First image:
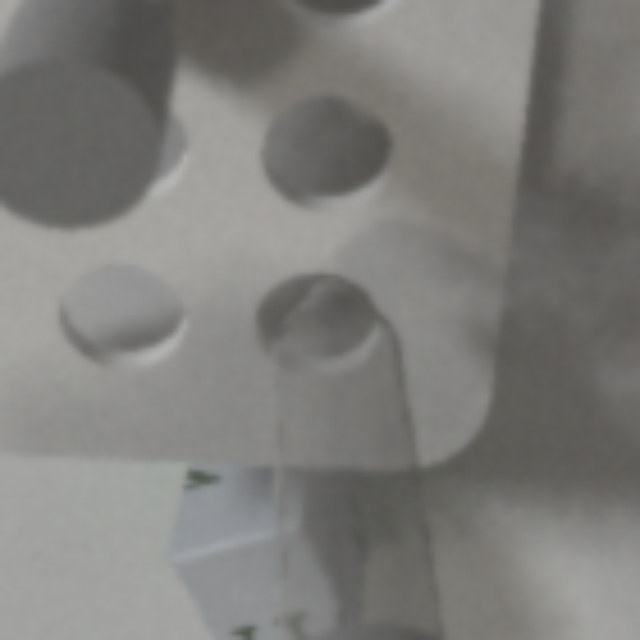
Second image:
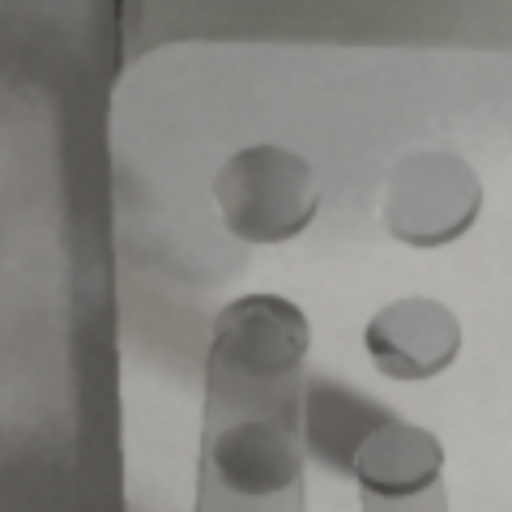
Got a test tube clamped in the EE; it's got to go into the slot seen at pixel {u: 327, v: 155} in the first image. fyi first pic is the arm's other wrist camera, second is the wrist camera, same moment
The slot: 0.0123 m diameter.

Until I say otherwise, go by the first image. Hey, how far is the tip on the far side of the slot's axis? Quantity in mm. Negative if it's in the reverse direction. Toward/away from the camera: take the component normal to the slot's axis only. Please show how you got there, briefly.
The first image: tip at (330, 291), slot at (327, 155)
The second image: tip at (259, 315), slot at (261, 336)
Let g be the gap along the axis, d the offset away from the first image's camera, and s the offset to the right in the first image
s ≈ 0.1 mm
In the first image it looks 12.3 mm out along the axis: 0.49 g + 0.87 d = 12.3
In the second image it looks -2.5 mm out along the axis: 0.55 g - 0.84 d = -2.5
Solving: g = 9.2 mm, d = 9.0 mm
So: +9.0
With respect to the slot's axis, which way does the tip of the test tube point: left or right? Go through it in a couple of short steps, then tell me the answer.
Tip at (330, 291)
30 mm back along its center line: (350, 515)
If it were straight, that would be at (332, 521)
The difference has a component of 18.3 px right
At about 13.57 px/mm, that's 18.3 / 13.57 = 1.3 mm
Its rear end leans asin(1.3 / 30) = 2° that way, so its tip points left
So: Left
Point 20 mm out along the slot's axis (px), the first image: (328, 275)
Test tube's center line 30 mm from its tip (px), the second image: (251, 479)
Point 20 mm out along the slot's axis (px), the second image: (264, 432)
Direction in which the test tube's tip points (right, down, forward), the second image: [0.01, -0.72, 0.69]
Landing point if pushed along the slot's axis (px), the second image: (257, 273)
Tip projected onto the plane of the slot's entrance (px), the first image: (329, 237)
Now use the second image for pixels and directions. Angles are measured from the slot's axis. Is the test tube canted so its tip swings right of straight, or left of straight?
Right
